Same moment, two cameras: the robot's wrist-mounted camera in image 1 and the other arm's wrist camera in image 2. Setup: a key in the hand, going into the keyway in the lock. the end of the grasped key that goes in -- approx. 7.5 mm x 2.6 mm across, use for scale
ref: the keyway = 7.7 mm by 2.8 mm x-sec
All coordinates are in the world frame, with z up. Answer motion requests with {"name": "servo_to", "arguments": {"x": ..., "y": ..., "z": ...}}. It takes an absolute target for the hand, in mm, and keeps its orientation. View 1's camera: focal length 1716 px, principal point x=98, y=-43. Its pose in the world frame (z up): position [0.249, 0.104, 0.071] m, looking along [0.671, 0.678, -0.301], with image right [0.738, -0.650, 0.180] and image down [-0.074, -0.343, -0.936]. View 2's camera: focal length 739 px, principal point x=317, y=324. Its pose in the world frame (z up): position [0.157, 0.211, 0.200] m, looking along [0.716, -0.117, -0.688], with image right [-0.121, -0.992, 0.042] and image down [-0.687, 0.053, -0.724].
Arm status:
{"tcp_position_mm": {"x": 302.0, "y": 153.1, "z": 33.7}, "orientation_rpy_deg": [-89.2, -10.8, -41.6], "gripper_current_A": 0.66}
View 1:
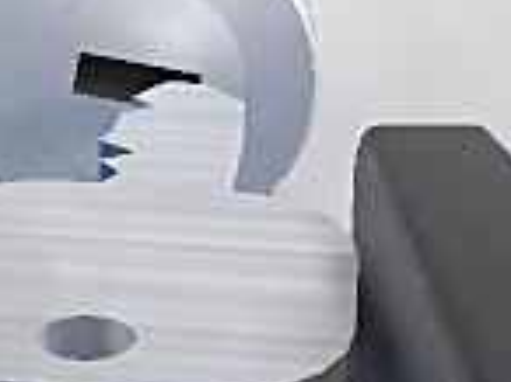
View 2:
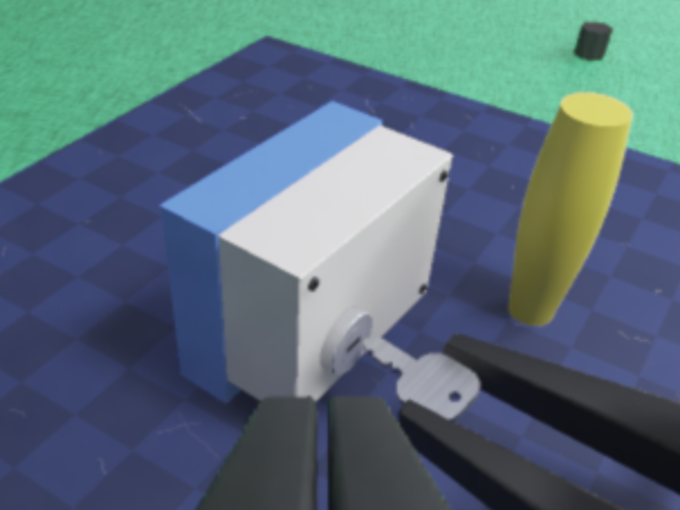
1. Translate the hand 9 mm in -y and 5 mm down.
{"name": "servo_to", "arguments": {"x": 302.0, "y": 144.1, "z": 28.7}}

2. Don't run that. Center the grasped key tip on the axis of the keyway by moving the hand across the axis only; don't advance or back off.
{"name": "servo_to", "arguments": {"x": 299.8, "y": 155.2, "z": 33.4}}
